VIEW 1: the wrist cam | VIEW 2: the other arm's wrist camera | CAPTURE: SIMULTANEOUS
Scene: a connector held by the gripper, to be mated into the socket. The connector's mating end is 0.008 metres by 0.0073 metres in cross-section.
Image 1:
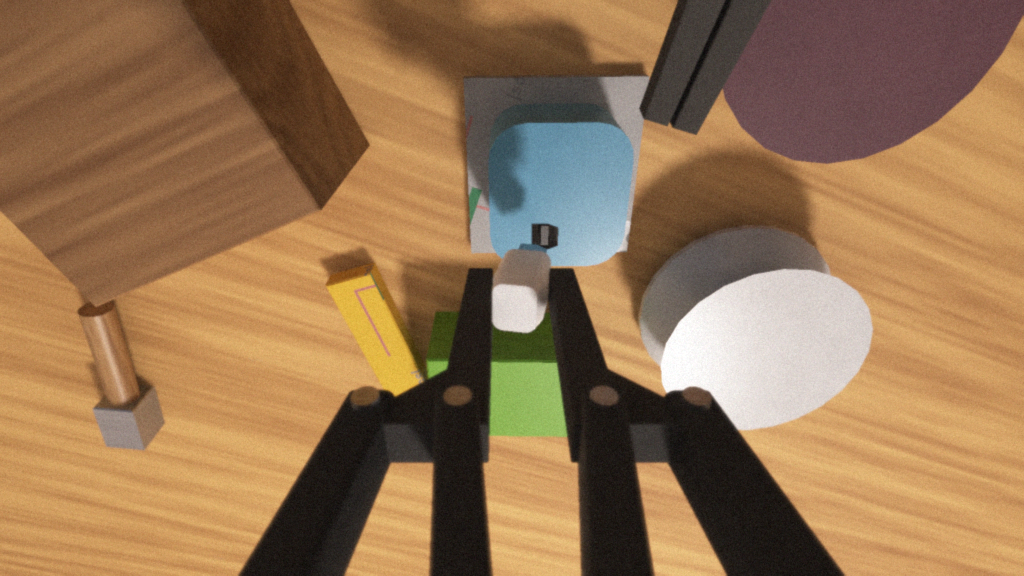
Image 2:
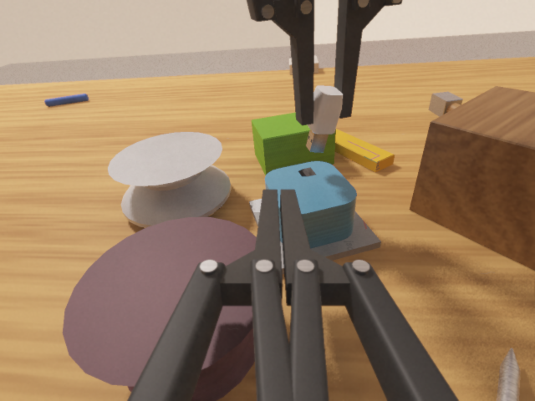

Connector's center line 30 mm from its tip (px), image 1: (515, 306)
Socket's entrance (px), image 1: (544, 236)
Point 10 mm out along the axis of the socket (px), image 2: (306, 156)
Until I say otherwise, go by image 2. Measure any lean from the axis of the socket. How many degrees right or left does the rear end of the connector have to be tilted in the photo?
13° left.
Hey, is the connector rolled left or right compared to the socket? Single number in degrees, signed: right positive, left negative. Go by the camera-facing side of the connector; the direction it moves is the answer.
-1
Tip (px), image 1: (533, 257)
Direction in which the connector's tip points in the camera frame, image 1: [0.19, -0.42, 0.89]
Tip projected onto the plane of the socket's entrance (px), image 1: (531, 235)
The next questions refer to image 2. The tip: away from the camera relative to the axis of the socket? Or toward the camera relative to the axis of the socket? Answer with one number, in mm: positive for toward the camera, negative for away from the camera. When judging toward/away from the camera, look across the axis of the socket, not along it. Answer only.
-1.2
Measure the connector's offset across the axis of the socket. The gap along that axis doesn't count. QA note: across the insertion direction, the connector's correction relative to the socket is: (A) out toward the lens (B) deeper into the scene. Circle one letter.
A
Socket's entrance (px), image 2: (306, 172)
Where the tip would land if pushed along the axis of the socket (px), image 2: (313, 171)
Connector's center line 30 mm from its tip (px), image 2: (328, 92)
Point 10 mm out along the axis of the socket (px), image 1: (547, 252)
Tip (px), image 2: (314, 148)
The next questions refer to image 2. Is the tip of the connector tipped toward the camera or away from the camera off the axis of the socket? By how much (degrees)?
Away, 1°
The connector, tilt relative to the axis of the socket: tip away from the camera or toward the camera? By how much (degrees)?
Away, 1°
